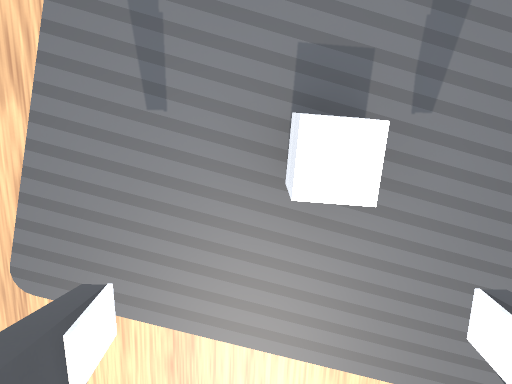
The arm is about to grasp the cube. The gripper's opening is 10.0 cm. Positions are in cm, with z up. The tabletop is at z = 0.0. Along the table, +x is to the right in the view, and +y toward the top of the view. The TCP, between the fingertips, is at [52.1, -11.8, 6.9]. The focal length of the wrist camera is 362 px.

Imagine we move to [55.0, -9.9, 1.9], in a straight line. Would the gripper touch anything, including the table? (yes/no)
no

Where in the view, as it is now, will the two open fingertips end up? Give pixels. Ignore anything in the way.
[228, 200] and [475, 202]

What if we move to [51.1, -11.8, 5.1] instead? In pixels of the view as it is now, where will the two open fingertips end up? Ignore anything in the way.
[105, 278] and [407, 282]

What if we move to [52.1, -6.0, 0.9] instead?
[159, 102] and [405, 104]
